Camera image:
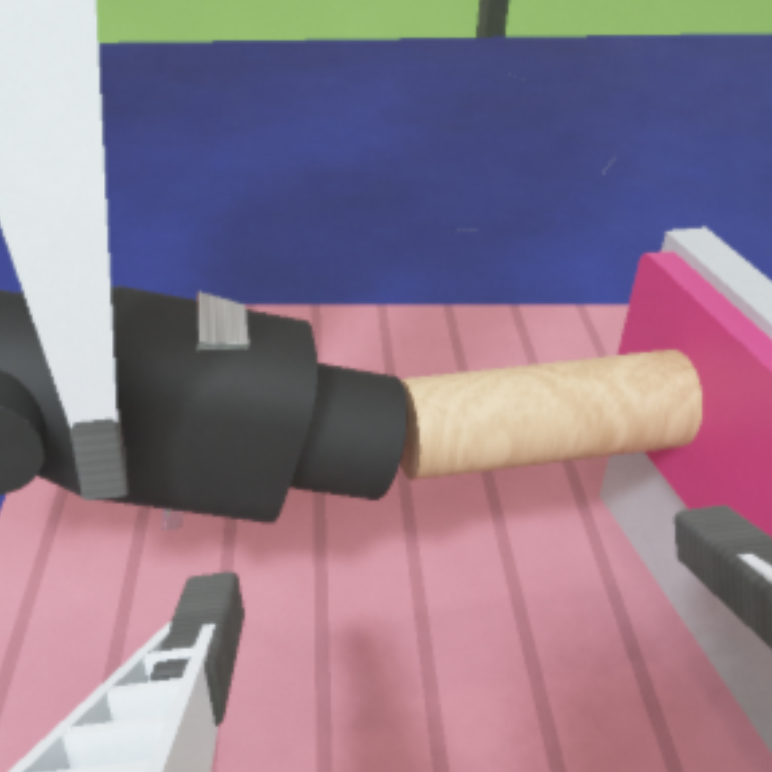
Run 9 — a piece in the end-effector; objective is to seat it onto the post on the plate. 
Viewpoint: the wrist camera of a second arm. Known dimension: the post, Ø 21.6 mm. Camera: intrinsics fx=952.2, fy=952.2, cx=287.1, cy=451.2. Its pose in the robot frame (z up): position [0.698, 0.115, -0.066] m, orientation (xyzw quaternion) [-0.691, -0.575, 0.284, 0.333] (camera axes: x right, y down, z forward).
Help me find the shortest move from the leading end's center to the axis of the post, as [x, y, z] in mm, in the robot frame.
[-3.2, 0.0, -0.9]
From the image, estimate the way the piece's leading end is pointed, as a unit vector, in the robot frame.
[0.10, 0.96, -0.26]
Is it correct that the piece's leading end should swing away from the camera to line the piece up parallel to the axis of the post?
no
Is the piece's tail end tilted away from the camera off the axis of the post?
no
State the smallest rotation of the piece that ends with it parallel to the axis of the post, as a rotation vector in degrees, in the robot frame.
[15, 0, 6]
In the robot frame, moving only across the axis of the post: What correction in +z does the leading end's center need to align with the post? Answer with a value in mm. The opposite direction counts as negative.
-0.9
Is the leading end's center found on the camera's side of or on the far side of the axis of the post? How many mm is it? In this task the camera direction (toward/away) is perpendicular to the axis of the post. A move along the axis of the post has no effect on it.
camera's side, 3.1 mm
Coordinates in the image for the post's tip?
[405, 429]
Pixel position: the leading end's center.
[384, 438]
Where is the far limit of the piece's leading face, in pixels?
[366, 439]
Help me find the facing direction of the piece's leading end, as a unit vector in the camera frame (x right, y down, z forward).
[0.97, 0.15, 0.21]
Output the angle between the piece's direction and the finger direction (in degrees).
75.1 degrees
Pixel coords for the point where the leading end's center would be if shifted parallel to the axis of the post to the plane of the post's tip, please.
[409, 435]
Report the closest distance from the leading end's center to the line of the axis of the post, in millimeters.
3.3 mm
